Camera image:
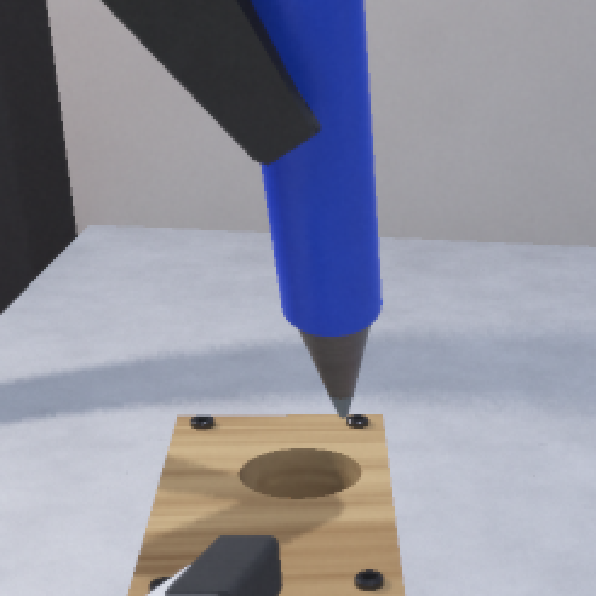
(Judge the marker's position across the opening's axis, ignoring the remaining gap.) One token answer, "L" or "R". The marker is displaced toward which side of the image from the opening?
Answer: R
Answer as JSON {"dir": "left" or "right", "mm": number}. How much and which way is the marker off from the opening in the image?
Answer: {"dir": "right", "mm": 8.0}
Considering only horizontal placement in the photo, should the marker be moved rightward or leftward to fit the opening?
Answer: It should be moved leftward.
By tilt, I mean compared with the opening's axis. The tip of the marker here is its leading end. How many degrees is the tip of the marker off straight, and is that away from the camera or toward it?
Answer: 23°, away from the camera
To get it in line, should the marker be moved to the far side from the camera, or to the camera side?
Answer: To the far side from the camera, 12.1 mm.
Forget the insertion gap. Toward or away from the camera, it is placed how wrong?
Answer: Too much toward the camera
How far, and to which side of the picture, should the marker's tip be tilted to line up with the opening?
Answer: 4° to the left
